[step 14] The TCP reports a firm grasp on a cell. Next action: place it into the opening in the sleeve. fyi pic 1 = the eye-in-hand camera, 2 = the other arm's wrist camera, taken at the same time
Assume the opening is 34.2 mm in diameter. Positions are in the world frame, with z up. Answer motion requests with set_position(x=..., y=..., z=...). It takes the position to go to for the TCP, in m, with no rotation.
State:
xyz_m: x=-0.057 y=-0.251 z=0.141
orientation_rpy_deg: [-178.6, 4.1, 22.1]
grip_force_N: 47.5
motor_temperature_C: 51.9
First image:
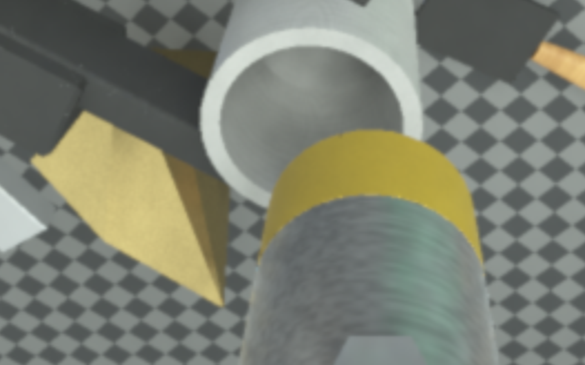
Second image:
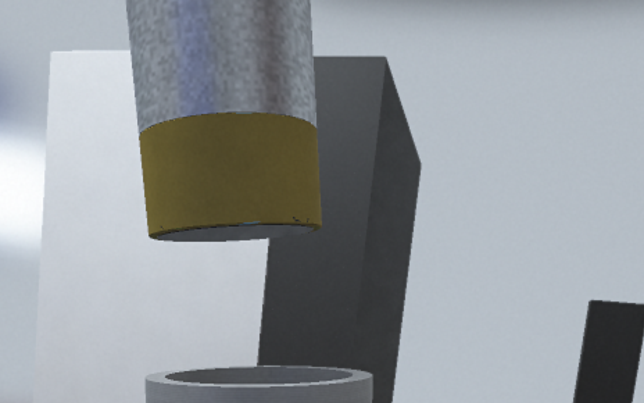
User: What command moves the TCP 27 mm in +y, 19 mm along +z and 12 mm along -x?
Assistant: set_position(x=-0.069, y=-0.224, z=0.160)
